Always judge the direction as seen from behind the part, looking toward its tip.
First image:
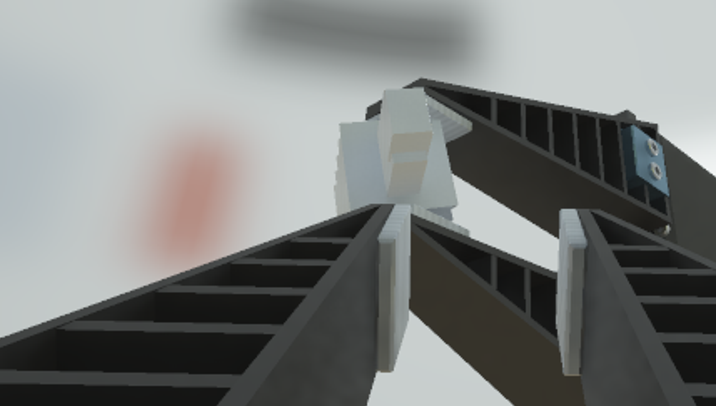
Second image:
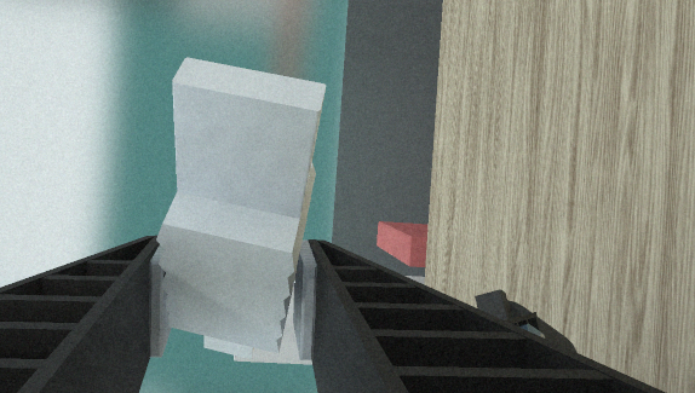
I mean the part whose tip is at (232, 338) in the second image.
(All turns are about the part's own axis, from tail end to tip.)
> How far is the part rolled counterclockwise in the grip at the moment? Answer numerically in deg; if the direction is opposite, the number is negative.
-12
